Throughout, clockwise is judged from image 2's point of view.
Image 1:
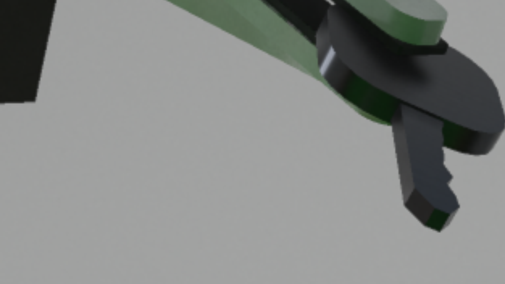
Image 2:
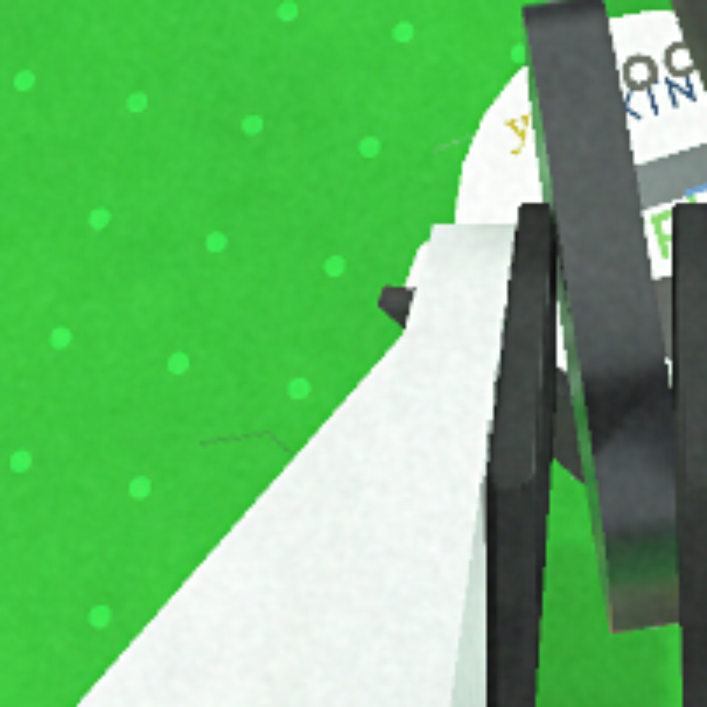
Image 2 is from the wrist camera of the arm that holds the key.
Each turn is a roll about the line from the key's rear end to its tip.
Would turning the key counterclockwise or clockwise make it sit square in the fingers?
Clockwise
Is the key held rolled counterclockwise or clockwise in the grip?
Counterclockwise
